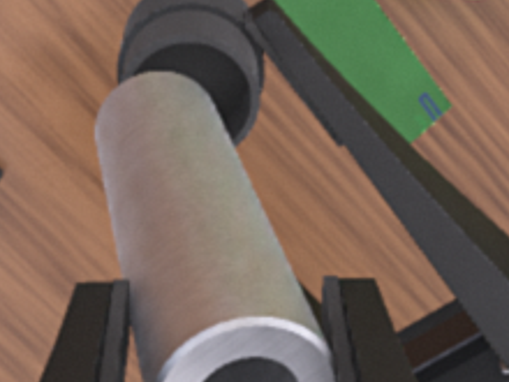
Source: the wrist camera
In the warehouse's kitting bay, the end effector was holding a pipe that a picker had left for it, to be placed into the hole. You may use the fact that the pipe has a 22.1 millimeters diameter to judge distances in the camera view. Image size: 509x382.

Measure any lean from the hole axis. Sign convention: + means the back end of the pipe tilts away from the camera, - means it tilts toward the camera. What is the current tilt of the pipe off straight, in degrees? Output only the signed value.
-2

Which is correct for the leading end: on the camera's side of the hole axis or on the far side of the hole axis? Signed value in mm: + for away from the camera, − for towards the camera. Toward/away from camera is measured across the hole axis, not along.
1.3

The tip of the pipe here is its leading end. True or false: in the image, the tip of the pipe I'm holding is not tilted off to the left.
False

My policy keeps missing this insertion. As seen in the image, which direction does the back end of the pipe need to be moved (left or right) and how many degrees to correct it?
Left, 10 degrees
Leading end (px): (156, 129)
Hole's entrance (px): (189, 100)
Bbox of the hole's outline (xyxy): [127, 42, 251, 156]
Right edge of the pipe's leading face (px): (217, 129)
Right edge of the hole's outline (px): (251, 105)
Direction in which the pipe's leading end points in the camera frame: [-0.20, -0.34, 0.92]
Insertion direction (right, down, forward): [-0.02, -0.37, 0.93]
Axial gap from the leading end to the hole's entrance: 10.8 mm
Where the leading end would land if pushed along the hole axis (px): (159, 104)
